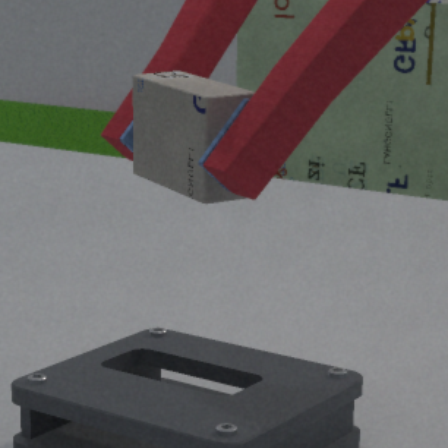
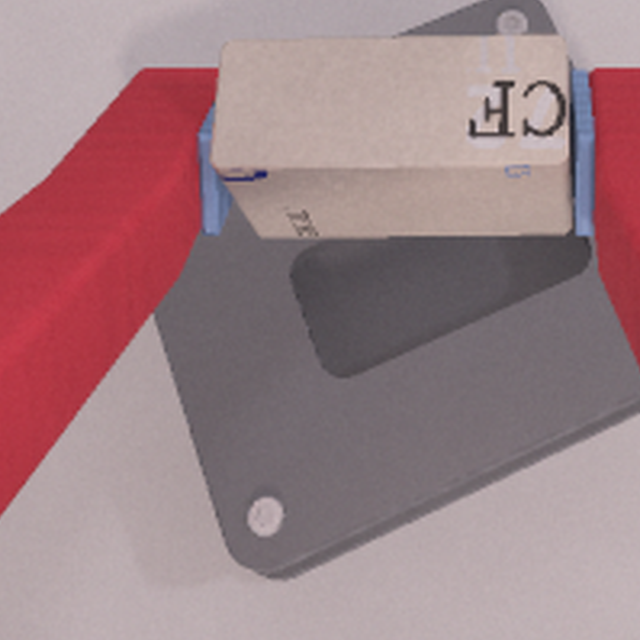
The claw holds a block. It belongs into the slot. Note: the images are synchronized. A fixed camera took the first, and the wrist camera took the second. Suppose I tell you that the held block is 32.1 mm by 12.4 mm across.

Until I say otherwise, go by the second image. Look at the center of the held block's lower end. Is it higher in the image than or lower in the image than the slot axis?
Lower
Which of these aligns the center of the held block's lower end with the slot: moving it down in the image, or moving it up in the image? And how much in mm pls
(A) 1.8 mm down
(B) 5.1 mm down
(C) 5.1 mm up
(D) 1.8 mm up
D
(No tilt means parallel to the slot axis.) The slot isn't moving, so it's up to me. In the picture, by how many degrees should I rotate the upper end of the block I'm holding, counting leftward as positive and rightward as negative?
-2.6°
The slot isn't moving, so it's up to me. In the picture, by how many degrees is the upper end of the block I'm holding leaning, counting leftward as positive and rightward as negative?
2.6°
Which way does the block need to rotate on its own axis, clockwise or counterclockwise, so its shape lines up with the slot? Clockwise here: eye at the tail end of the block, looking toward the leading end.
Counterclockwise
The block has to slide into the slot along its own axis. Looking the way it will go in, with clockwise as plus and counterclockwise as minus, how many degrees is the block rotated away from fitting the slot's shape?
+23.7°
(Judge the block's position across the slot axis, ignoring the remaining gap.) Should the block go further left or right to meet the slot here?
right
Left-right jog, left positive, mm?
-0.7 mm
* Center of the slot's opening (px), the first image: (180, 370)
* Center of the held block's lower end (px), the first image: (190, 185)
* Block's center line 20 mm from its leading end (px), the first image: (192, 93)
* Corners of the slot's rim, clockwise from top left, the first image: (94, 364), (139, 346), (268, 377), (226, 397)
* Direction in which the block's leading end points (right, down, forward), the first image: [-0.01, 0.94, 0.35]
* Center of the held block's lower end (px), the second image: (415, 176)
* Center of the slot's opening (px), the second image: (441, 261)
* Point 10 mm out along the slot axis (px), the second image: (437, 241)
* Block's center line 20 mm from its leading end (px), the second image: (393, 107)
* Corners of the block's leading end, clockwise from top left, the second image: (265, 120), (571, 116), (573, 235), (254, 239)
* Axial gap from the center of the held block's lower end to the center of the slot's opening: 42.8 mm
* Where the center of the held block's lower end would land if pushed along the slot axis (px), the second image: (435, 276)
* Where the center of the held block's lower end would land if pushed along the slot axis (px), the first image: (189, 370)
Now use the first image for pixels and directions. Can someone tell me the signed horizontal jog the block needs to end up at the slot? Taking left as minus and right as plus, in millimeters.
-1.9 mm
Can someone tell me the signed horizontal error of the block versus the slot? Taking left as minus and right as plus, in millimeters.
+1.9 mm
